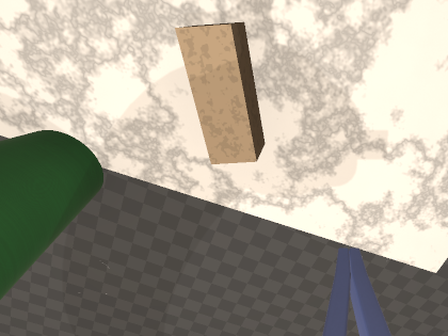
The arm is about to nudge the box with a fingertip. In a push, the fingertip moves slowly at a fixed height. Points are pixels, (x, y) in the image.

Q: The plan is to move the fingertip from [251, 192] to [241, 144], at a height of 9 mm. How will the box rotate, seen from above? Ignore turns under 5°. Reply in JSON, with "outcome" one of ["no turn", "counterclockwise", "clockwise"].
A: {"outcome": "no turn"}

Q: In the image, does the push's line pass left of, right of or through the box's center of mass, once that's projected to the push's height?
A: Through it

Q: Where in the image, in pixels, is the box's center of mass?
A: [227, 95]

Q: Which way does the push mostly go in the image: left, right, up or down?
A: up
